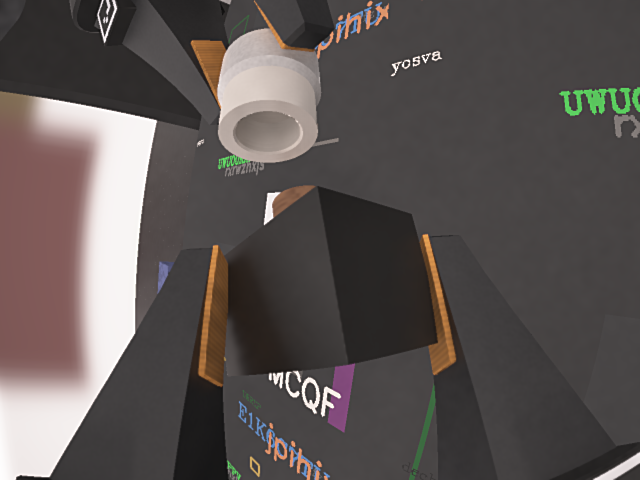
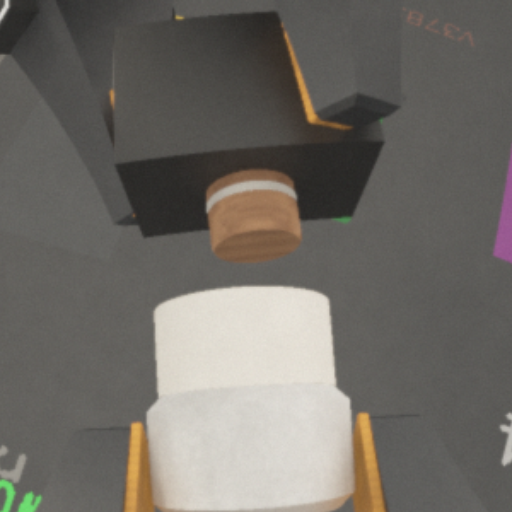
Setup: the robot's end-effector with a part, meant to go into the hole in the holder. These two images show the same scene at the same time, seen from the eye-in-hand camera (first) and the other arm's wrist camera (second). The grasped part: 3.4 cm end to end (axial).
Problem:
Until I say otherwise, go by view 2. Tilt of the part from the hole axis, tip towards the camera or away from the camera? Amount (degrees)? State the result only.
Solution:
towards, 4°
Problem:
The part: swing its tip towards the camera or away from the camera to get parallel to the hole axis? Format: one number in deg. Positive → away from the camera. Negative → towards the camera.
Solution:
4
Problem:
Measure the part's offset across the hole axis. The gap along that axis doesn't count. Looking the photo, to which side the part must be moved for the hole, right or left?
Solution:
Left
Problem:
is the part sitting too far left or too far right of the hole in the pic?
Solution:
too far right
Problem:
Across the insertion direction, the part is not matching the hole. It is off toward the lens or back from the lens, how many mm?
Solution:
Back from the lens, 10.8 mm.
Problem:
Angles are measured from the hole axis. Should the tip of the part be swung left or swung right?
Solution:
It should be swung left.
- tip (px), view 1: [301, 200]
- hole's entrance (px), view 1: [267, 134]
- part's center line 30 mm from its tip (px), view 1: [324, 341]
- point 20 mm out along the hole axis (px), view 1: [267, 222]
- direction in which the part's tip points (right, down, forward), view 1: [-0.16, -0.92, 0.36]
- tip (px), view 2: [257, 247]
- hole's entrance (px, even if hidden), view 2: [241, 308]
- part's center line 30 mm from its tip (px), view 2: [235, 83]
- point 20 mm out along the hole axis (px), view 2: [232, 159]
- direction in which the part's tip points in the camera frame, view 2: [0.12, 0.98, -0.12]
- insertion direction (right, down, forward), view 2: [0.07, 1.00, -0.05]
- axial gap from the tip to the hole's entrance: 11.2 mm
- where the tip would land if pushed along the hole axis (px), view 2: [262, 323]
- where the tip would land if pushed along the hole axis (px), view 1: [299, 157]
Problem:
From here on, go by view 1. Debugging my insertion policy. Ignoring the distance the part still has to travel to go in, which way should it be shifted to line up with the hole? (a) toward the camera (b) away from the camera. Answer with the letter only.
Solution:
a
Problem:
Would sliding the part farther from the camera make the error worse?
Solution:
Yes
